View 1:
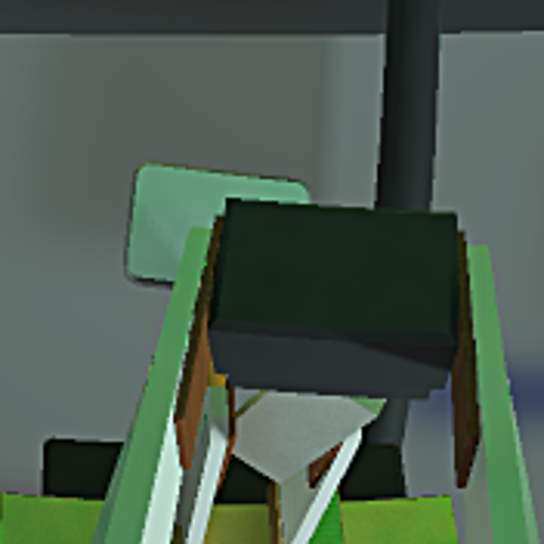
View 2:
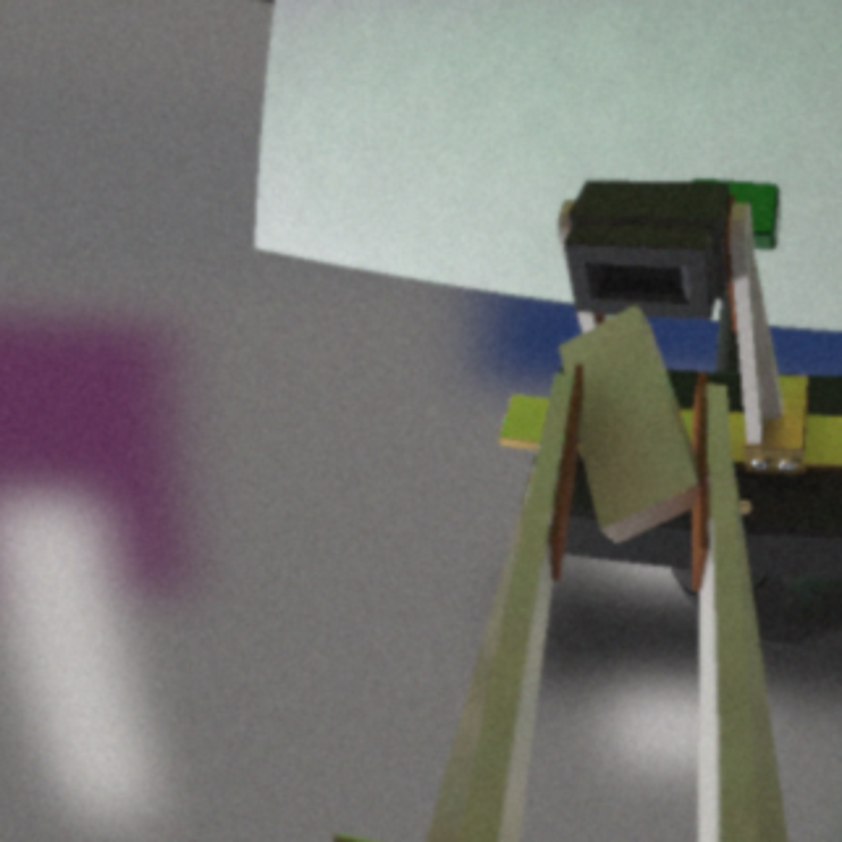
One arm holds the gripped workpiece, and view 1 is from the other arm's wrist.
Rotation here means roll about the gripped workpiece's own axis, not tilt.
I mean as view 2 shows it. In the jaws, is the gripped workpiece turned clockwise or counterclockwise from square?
Counterclockwise
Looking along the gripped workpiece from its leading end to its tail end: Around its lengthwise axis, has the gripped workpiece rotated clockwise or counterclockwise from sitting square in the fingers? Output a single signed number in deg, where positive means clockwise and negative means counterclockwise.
31
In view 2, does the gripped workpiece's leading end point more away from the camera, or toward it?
Away
